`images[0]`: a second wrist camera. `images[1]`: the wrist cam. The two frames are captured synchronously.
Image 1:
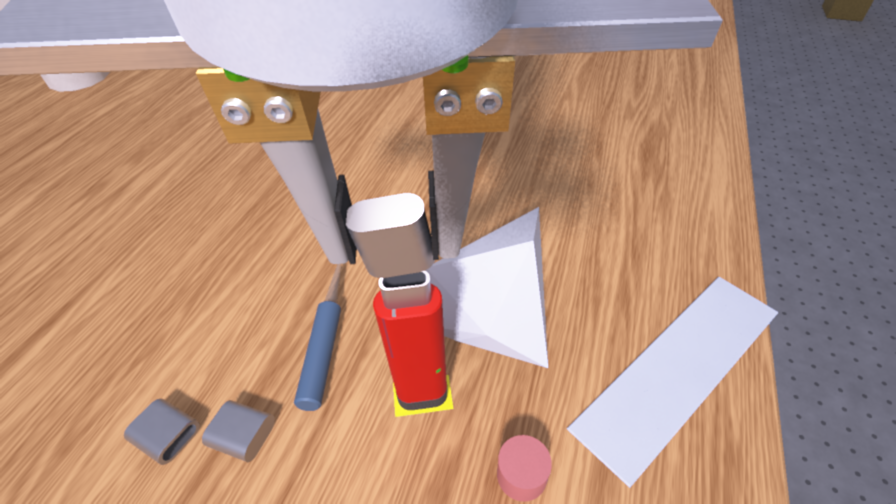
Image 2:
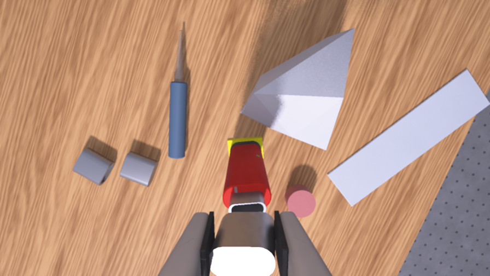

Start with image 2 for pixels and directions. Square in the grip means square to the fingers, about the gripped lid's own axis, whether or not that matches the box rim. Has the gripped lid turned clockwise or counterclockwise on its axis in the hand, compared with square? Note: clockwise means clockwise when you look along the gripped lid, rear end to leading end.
Counterclockwise

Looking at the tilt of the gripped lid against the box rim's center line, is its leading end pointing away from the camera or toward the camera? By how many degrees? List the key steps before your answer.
If it were straight, the gripped lid would be seen about 31° from end-on
It's seen about 32° from end-on
Its rear end leans 32 - 31 = 1° away from the camera, so its leading end points toward the camera
Final answer: Toward, 1°

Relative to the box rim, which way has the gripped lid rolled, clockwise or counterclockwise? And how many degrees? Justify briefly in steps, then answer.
Across its leading end, its midline runs from [221, 224] to [274, 224]
Matched to the box rim, that would run from [221, 225] to [274, 223]
So it's rolled about 1° clockwise
Final answer: Clockwise, 1°

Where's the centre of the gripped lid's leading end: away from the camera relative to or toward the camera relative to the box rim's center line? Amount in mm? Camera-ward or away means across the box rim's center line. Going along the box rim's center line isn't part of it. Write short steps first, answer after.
Image 2: leading end at [247, 224], box rim at [247, 209]
Image 1: leading end at [401, 260], box rim at [404, 280]
Let g be the gap along the axis, d the offset away from image 2's camera, and s the offset to the right in image 2
s ≈ 0.0 mm
In image 2 it looks 5.5 mm out along the axis: 0.47 g + 0.88 d = 5.5
In image 1 it looks 6.0 mm out along the axis: 0.57 g - 0.82 d - 0.09 s = 6.0
Solving: g = 11.0 mm, d = 0.4 mm
Final answer: Away, 0.4 mm

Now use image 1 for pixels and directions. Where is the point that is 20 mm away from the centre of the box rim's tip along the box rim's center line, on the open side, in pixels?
[398, 240]

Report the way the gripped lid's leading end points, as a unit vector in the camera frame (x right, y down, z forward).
[0.12, 0.59, 0.80]

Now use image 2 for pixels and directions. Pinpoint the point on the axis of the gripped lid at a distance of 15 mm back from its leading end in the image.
[243, 248]

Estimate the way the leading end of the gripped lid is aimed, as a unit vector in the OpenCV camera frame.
[0.09, -0.24, 0.97]

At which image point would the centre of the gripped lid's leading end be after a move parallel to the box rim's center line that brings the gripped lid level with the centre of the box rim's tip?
[247, 210]

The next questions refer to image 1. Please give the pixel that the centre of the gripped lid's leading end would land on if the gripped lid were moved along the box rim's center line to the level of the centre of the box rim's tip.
[404, 281]
